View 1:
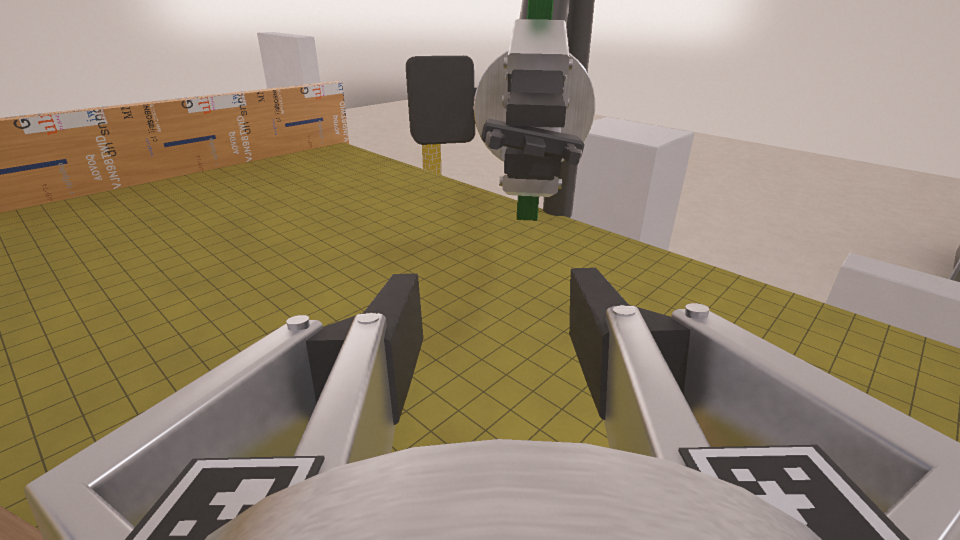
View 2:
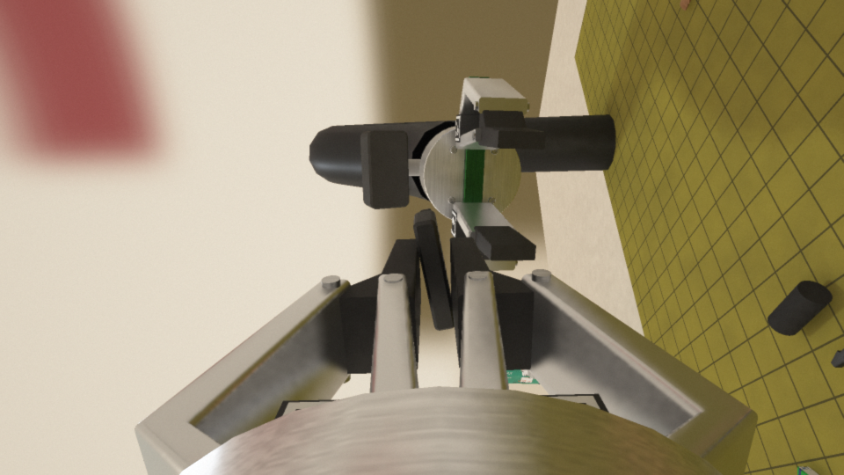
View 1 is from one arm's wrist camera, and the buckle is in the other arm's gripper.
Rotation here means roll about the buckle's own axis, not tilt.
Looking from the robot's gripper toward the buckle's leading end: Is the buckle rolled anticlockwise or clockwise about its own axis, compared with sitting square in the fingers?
anticlockwise
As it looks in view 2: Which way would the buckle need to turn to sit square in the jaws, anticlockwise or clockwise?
clockwise
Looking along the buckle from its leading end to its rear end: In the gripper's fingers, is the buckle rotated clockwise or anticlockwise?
clockwise
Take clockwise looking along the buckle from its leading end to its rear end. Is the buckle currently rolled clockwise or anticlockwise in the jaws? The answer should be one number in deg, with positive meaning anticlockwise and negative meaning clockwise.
-9
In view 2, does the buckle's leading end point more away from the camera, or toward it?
away
